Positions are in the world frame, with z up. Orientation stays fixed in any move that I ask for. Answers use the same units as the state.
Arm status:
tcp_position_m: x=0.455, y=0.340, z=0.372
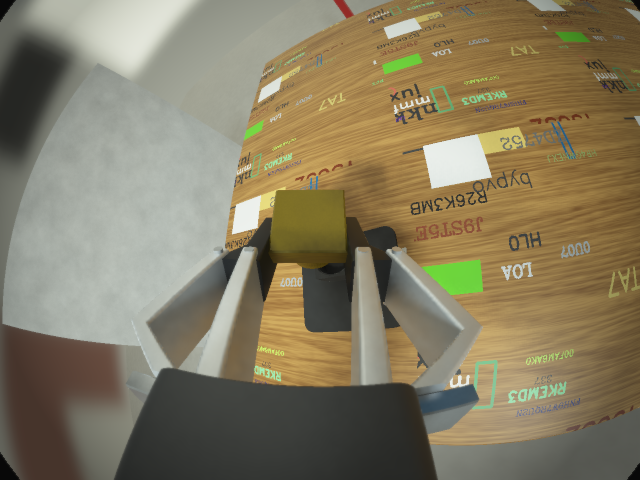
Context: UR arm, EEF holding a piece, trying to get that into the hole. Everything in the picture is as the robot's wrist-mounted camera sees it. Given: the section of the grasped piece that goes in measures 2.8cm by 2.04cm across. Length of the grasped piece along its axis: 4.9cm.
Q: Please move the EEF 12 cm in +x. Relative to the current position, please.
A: x=0.120, y=0.000, z=0.000
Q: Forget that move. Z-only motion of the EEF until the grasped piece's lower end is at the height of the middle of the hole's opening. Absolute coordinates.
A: x=0.455, y=0.340, z=0.344
